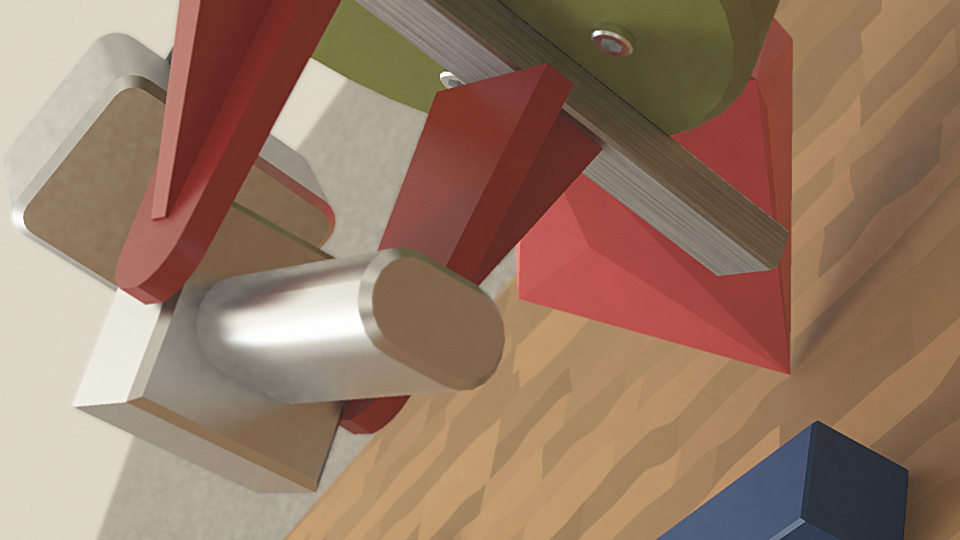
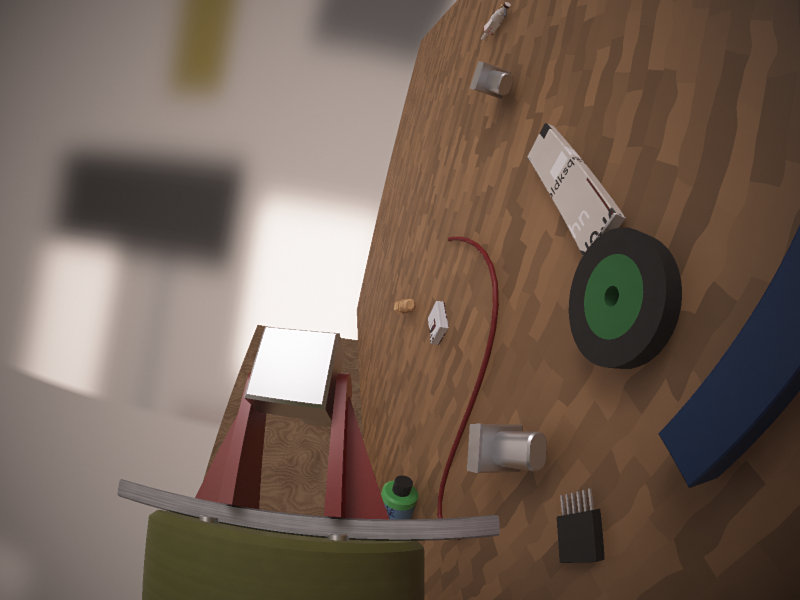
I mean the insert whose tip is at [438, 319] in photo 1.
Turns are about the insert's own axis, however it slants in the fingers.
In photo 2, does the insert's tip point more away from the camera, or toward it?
Away

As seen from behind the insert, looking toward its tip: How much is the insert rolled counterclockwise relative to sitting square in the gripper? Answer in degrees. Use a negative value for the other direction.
-5
